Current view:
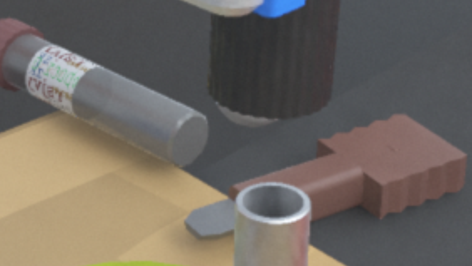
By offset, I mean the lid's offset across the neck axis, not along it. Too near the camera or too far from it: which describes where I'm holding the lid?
Too far from it.

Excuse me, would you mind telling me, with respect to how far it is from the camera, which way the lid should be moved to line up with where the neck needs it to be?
Nearer the camera

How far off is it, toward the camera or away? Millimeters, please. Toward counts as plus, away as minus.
-2.0 mm

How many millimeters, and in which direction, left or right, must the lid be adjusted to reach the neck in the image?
1.1 mm, right

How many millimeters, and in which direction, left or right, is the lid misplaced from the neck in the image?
1.1 mm, left

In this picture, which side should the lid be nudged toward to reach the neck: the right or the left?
It should be nudged toward the right.

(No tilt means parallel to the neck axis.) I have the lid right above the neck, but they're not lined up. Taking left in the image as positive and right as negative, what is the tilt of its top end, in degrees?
-2°

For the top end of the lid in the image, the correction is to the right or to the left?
left

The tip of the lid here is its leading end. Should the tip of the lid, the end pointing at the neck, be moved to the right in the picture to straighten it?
Yes
